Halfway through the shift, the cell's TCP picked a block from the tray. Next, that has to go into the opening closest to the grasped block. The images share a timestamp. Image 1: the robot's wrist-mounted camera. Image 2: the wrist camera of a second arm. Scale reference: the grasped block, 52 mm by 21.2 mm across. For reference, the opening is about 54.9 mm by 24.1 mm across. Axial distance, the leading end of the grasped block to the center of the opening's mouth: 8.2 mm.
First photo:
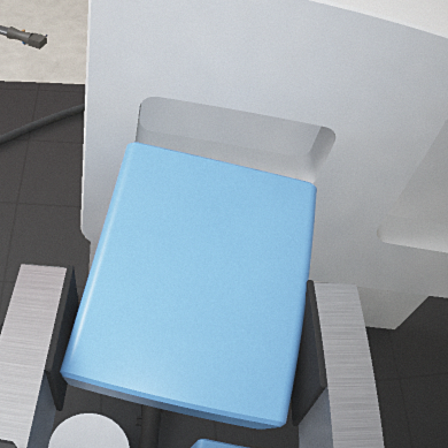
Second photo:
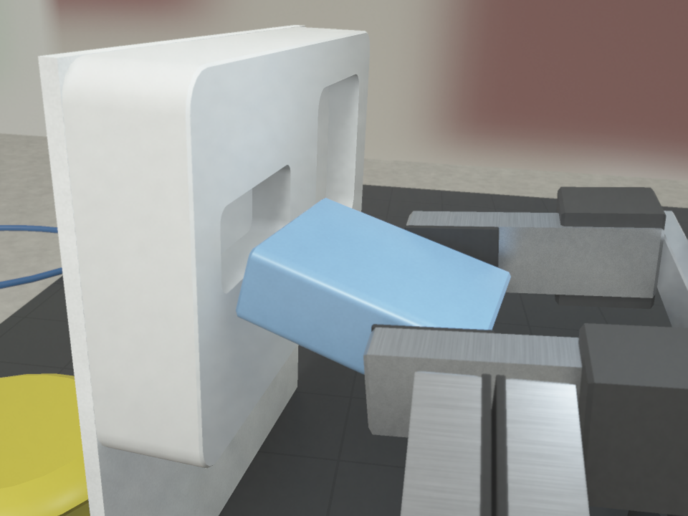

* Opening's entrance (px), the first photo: (234, 144)
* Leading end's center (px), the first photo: (218, 179)
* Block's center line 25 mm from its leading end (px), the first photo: (202, 264)
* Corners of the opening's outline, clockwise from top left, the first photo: (141, 94), (340, 130), (311, 189), (132, 159)
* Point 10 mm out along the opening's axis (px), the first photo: (234, 170)
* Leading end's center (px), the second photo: (283, 251)
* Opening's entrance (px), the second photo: (259, 223)
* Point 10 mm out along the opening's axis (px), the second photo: (292, 227)
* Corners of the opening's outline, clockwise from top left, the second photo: (219, 210), (290, 162), (289, 233), (221, 298)
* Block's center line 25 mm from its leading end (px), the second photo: (362, 285)
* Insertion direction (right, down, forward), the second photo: [-0.97, -0.13, 0.22]
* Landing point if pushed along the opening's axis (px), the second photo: (256, 247)
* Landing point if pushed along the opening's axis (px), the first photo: (218, 158)
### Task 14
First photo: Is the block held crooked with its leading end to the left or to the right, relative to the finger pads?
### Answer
Right
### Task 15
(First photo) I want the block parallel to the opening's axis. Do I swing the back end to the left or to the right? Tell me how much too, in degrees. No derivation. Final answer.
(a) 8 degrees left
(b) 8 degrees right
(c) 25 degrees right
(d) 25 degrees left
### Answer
b
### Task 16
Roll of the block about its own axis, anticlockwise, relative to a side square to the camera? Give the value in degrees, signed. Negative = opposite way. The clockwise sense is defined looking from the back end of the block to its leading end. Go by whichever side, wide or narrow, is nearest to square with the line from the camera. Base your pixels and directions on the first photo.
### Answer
-5
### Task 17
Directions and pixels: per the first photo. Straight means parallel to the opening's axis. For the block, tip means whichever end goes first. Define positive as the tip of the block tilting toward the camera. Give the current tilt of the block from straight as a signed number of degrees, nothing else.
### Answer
13
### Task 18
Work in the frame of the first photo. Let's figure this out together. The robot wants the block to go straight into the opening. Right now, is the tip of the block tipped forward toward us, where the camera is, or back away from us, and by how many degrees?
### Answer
Forward toward us, 13 degrees.
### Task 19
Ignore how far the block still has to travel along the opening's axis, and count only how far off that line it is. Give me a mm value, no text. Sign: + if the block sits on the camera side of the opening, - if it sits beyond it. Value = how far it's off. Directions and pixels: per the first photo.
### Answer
-5.5
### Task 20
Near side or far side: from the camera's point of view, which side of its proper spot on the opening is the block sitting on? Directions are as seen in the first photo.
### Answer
Far side
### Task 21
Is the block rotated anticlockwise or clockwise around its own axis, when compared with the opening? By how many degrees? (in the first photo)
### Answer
1 degree anticlockwise
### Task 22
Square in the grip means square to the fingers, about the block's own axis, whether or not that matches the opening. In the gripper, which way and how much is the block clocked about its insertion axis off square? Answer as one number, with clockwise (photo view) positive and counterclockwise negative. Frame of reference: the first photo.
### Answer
4°
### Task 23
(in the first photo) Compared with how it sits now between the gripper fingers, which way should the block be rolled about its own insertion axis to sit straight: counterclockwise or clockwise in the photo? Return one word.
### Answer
counterclockwise
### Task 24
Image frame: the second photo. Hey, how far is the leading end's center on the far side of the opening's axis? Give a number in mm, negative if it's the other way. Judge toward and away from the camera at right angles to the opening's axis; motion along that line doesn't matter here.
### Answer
-0.6
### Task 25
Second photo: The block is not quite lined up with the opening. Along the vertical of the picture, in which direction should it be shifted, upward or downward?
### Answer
Upward
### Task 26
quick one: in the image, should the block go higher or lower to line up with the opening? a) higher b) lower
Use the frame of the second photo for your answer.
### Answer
a
